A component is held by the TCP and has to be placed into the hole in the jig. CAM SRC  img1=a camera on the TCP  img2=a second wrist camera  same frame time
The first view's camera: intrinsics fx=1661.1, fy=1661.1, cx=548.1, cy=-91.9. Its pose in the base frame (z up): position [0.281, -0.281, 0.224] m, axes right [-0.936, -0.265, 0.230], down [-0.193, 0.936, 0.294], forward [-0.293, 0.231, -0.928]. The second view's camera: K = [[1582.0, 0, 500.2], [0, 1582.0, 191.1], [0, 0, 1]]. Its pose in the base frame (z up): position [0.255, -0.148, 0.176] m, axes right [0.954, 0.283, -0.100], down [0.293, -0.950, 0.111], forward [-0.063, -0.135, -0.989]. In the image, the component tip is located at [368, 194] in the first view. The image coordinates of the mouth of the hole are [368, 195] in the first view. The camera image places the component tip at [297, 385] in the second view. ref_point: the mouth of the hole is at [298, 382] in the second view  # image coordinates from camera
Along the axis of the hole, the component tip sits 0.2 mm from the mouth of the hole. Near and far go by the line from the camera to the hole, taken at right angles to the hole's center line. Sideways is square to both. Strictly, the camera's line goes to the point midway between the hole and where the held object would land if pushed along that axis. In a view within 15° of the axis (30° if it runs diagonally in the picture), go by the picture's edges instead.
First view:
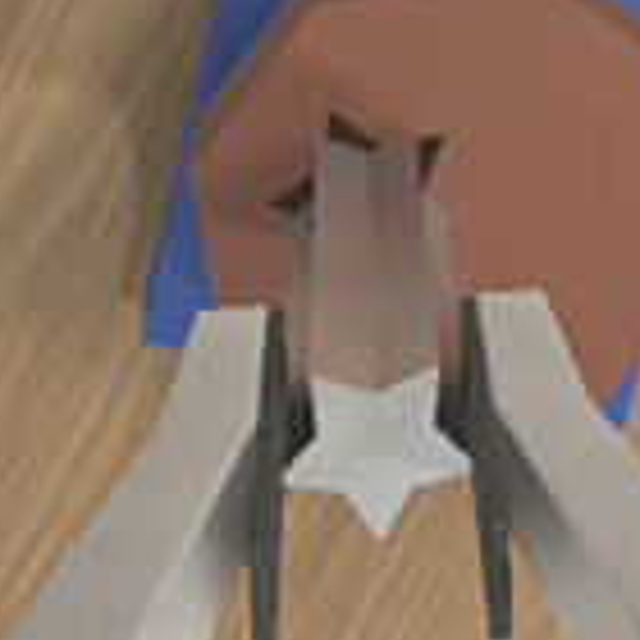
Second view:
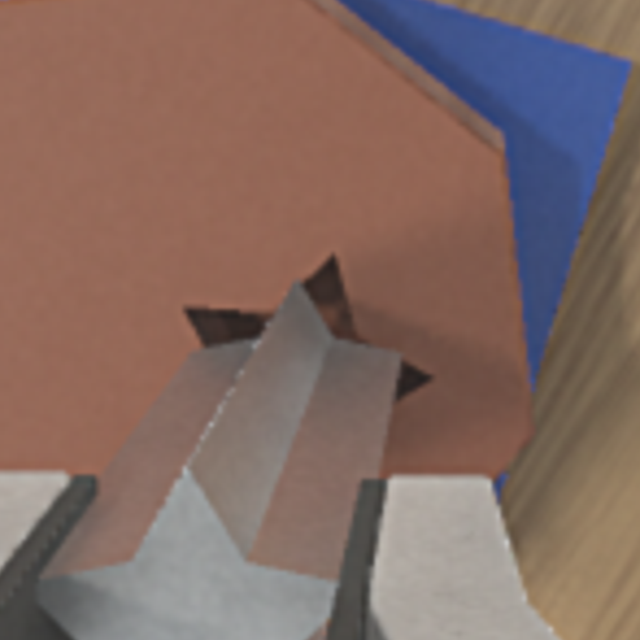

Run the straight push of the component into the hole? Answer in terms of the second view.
Not yet. Turn the component 15.7° clockwise, as seen from its back end. Then push it straight in.
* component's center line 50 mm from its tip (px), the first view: [375, 410]
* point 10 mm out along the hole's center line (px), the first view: [369, 230]
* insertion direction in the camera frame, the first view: [-0.12, -0.27, 0.96]
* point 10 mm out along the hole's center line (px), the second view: [285, 412]
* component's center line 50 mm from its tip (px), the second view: [207, 595]
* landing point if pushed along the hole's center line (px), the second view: [297, 384]
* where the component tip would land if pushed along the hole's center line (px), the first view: [368, 193]
